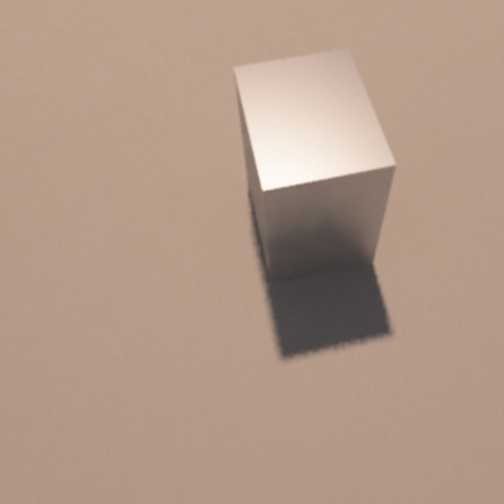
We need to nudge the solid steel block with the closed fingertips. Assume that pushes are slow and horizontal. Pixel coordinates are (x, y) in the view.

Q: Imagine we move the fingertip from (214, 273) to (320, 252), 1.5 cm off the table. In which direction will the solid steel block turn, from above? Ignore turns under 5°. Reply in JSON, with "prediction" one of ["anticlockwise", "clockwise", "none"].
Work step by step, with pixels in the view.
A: In the view, it goes mostly right.
The center of mass is at (308, 171). Projected to the push's height, it's at (307, 193).
The push's line passes below the center of mass.
Pushing right, below the center of mass, turns it counterclockwise.
Answer: {"prediction": "anticlockwise"}
